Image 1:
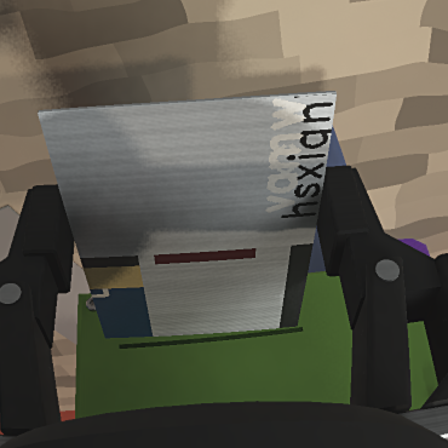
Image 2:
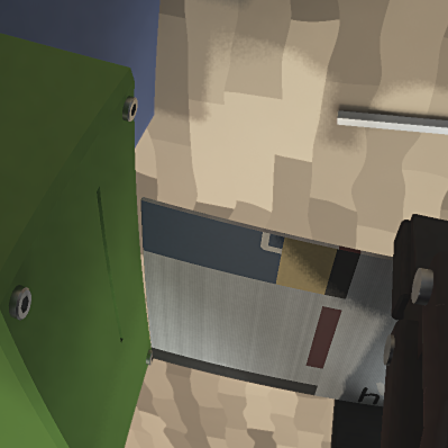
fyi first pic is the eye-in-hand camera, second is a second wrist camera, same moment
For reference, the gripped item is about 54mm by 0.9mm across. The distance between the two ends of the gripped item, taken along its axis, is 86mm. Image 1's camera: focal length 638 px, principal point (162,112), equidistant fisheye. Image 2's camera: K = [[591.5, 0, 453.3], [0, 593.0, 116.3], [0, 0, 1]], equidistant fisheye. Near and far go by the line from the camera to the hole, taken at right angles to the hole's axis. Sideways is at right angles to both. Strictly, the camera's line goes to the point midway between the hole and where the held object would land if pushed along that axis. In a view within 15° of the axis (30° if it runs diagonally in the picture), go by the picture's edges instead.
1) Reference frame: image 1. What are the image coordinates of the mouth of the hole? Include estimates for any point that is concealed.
(211,339)
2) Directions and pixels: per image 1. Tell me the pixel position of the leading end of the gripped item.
(201,332)
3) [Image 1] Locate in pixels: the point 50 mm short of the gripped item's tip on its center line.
(195,225)
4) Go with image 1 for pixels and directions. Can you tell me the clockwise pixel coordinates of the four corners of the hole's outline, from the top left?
(121,344), (299,327), (300,331), (121,348)
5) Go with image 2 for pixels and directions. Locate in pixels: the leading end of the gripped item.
(146,290)
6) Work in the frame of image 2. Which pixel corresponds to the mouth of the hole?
(110,277)
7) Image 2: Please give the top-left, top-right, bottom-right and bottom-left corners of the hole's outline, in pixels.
(100,188), (122,337), (120,342), (96,194)
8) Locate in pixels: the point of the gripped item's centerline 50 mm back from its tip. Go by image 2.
(378,343)
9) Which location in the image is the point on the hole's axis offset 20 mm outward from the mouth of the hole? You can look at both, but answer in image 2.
(196,301)
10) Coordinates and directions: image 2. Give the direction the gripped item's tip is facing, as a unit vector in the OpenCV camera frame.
[-0.95, -0.24, -0.22]
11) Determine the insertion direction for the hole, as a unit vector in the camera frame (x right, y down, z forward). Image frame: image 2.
[-0.95, -0.24, -0.22]
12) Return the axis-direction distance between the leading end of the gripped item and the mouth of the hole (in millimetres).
9.5 mm
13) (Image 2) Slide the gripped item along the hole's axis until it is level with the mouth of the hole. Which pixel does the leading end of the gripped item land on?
(104,278)
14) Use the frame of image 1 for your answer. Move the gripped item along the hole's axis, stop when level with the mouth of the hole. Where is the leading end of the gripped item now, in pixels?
(202,347)
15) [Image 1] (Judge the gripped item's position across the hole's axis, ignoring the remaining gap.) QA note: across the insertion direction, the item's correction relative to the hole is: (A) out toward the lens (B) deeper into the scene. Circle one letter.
B
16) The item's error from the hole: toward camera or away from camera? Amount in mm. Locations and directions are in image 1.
Toward camera, 2.7 mm.
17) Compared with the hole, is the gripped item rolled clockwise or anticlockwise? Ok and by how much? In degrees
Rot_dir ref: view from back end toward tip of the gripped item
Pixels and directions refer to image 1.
clockwise, 2°
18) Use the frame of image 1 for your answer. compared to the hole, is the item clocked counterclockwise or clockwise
clockwise
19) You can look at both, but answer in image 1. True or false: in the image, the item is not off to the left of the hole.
False
